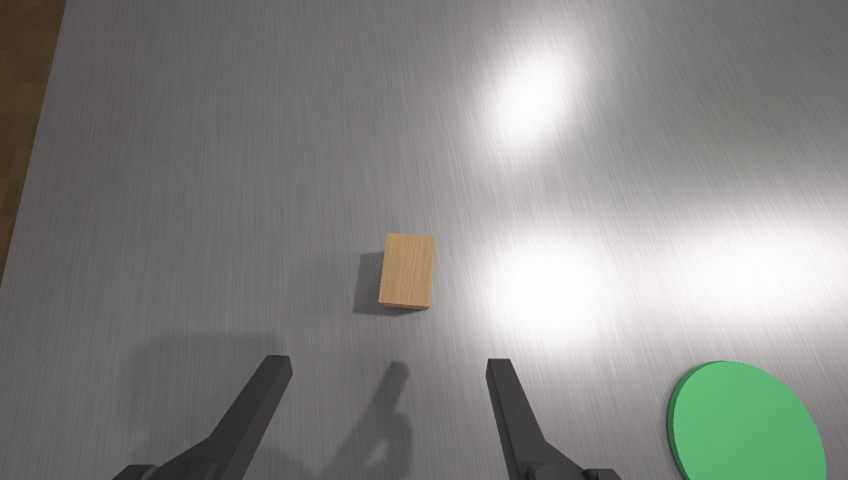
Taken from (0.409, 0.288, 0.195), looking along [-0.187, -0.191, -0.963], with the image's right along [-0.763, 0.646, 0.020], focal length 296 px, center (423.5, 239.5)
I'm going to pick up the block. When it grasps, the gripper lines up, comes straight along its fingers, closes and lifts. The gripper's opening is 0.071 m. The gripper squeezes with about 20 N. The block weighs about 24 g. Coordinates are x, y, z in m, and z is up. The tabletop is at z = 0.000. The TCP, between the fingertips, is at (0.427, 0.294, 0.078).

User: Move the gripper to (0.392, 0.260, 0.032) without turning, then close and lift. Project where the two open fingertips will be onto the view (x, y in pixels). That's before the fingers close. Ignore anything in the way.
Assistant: (345, 260) and (472, 262)

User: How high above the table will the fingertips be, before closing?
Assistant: 0.032 m

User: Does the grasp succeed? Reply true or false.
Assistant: true
